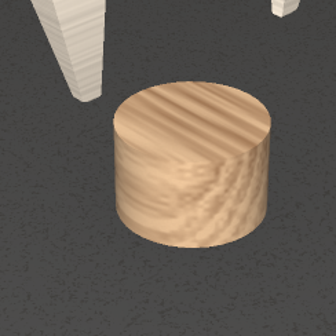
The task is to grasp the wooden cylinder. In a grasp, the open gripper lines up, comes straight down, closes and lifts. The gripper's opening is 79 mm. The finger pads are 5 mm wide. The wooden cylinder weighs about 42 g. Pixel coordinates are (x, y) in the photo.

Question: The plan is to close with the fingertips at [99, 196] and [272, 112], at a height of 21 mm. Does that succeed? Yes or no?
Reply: Yes
